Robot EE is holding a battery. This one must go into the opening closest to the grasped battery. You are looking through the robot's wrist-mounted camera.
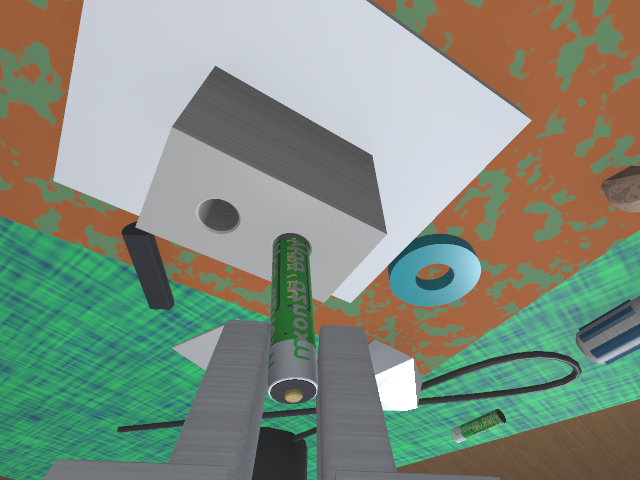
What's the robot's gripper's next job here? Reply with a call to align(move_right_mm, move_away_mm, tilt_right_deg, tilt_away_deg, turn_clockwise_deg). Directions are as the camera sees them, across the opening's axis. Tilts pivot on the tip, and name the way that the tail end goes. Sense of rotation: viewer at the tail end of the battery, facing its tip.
align(0.0, -0.1, -5, 1, 0)

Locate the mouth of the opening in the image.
[291, 248]

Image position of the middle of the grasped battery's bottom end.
[290, 250]

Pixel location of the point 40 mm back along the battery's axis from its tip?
[293, 374]

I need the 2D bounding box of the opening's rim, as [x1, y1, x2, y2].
[272, 234, 309, 262]

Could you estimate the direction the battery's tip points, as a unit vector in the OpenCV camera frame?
[-0.07, -0.64, 0.76]

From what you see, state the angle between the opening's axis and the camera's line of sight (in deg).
42 deg

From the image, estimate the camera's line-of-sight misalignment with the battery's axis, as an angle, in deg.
41 deg

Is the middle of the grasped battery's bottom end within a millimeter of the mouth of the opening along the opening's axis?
Yes

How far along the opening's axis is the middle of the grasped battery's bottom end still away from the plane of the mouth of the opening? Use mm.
0.5 mm

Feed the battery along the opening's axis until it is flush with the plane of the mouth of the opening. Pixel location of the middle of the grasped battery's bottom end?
[290, 248]

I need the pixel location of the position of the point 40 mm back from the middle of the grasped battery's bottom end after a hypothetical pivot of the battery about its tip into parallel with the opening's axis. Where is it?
[277, 375]
